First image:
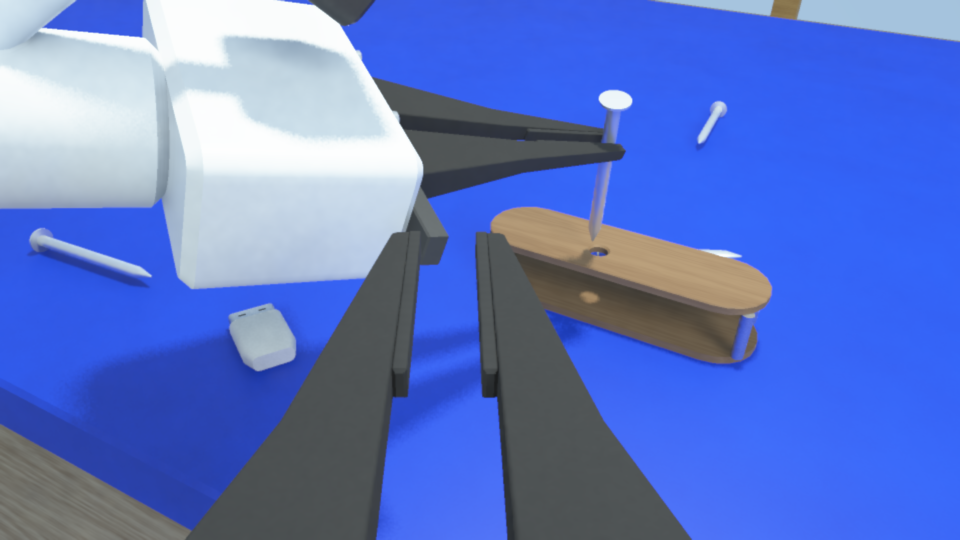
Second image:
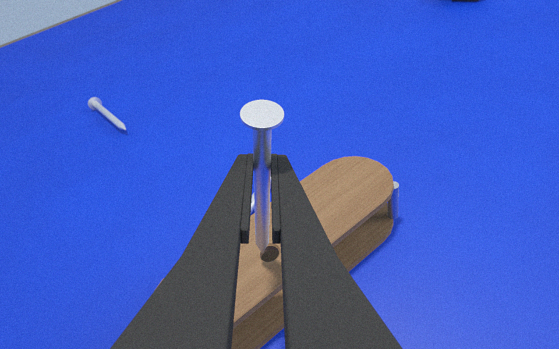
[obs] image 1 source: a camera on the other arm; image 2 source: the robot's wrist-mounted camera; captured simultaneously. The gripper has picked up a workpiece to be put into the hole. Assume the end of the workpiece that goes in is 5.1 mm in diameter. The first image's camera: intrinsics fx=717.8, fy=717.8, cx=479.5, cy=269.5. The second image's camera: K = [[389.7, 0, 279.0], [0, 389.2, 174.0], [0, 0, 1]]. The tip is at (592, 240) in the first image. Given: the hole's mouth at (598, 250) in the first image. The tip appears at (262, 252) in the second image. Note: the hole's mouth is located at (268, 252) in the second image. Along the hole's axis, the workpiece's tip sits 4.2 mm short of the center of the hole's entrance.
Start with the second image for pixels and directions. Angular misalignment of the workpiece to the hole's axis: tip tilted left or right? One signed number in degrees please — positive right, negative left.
-10

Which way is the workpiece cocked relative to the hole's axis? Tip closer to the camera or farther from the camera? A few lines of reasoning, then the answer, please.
Tip at (262, 252)
50 mm back along its center line: (262, 164)
If it were straight, that would be at (227, 152)
The difference has a component of 17.6 px closer to the camera
At about 2.01 px/mm, that's 17.6 / 2.01 = 8.8 mm
Its top leans asin(8.8 / 50) = 10° that way, so its tip points farther from the camera
=> Farther

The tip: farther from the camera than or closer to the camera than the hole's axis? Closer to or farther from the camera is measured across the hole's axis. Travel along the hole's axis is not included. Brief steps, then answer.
The second image: tip at (262, 252), hole at (268, 252)
The first image: tip at (592, 240), hole at (598, 250)
Let g be the gap along the axis, d the offset away from the second image's camera, and s the offset to the right in the second image
s ≈ -2.4 mm
In the second image it looks 1.0 mm out along the axis: 0.63 g + 0.78 d + 0.01 s = 1.0
In the first image it looks 3.6 mm out along the axis: 0.86 g + 0.4 d - 0.32 s = 3.6
Solving: g = 4.3 mm, d = -2.2 mm
=> Closer

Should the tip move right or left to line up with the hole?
Right
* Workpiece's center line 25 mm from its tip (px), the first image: (599, 195)
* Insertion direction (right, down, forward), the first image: [-0.02, 0.84, 0.55]
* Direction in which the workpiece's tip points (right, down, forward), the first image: [0.00, 0.68, 0.74]
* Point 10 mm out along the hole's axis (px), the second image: (263, 236)
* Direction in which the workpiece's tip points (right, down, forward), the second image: [-0.03, 0.67, 0.74]
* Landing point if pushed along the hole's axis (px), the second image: (264, 258)
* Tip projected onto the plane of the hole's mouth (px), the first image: (591, 249)
